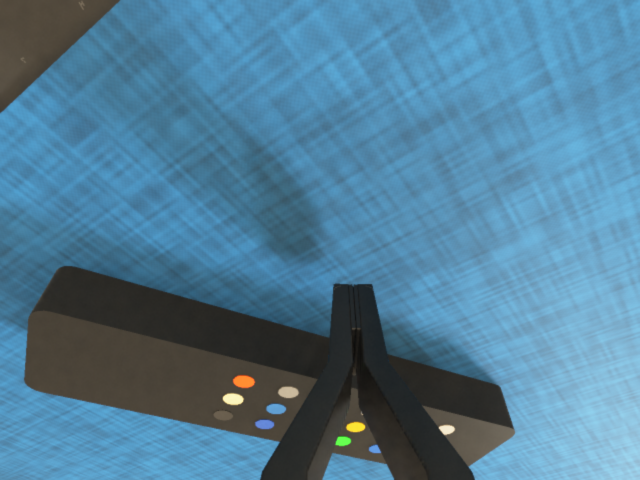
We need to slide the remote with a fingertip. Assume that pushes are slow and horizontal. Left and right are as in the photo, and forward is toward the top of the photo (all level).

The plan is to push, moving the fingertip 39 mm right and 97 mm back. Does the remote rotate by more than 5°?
Yes.

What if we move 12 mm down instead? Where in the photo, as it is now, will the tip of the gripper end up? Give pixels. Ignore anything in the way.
(349, 280)

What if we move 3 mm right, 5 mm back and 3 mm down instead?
(359, 312)

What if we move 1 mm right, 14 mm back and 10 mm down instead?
(349, 314)

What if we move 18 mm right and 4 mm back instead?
(408, 317)
